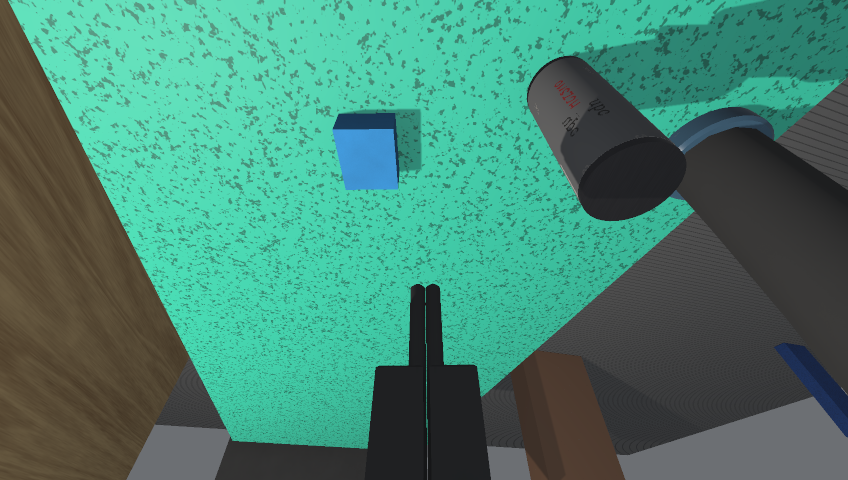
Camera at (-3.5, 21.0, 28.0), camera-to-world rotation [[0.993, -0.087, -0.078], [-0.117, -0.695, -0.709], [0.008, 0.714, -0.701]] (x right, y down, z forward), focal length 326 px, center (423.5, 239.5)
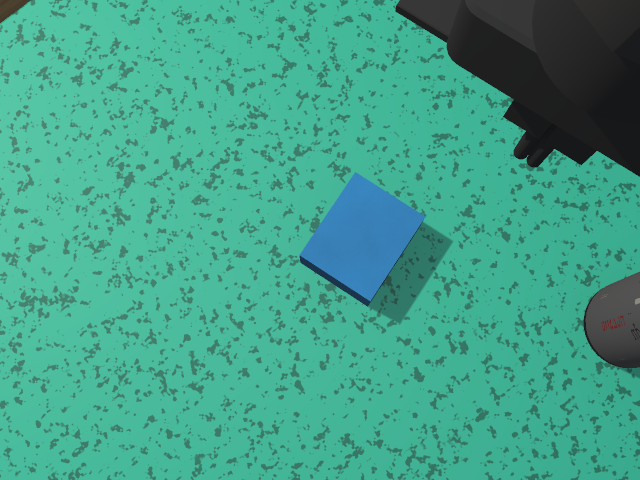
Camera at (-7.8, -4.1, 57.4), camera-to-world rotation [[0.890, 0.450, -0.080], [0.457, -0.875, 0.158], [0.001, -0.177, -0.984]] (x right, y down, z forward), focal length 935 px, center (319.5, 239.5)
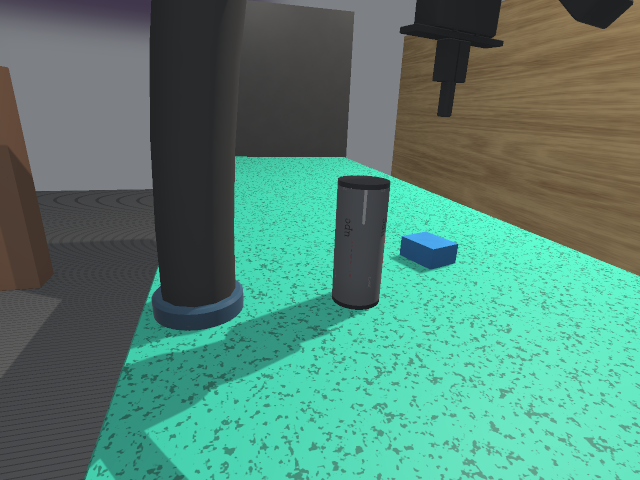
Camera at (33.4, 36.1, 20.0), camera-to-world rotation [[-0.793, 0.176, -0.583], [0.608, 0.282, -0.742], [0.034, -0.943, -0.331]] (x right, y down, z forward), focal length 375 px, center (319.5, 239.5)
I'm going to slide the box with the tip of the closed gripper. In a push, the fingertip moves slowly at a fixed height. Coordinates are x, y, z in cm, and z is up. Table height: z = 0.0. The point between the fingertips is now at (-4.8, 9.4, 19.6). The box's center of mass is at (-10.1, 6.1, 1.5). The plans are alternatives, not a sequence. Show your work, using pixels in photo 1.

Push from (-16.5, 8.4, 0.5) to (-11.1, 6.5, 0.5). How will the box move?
Center of mass: (369, 152)
Path: (295, 131) to (358, 144)
Looking along the push, its line passes 0.1 cm left of the center of mass.
That leaves almost no lever to turn it.
Answer: It slides along with almost no turn.

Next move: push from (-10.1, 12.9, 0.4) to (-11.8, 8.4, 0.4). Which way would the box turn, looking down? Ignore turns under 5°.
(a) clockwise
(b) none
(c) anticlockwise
Center of mass: (369, 152)
Path: (350, 69) to (345, 125)
Looking along the push, its line passes 2.5 cm right of the center of mass.
Pushing on the right turns it counterclockwise.
Answer: c

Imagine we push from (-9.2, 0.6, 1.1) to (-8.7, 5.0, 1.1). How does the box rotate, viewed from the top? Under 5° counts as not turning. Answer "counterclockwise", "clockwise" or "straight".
Center of mass: (369, 152)
Path: (391, 197) to (387, 159)
Looking along the push, its line passes 1.5 cm right of the center of mass.
Pushing on the right turns it counterclockwise.
Answer: counterclockwise

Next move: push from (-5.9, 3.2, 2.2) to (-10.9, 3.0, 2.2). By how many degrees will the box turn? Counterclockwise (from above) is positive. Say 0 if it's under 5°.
Center of mass: (369, 152)
Path: (419, 178) to (367, 185)
Looking along the push, its line passes 3.0 cm left of the center of mass.
Pushing on the left turns it clockwise.
Answer: -40

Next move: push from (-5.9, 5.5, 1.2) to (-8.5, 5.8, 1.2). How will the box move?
Center of mass: (369, 152)
Path: (416, 151) to (387, 151)
The line of the push goes through the center of mass.
That leaves almost no lever to turn it.
Answer: It slides along with almost no turn.

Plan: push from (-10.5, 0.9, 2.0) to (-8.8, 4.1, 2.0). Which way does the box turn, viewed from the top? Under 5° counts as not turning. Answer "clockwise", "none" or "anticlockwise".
Center of mass: (369, 152)
Path: (377, 200) to (387, 172)
Looking along the push, its line passes 2.0 cm right of the center of mass.
Pushing on the right turns it counterclockwise.
Answer: anticlockwise
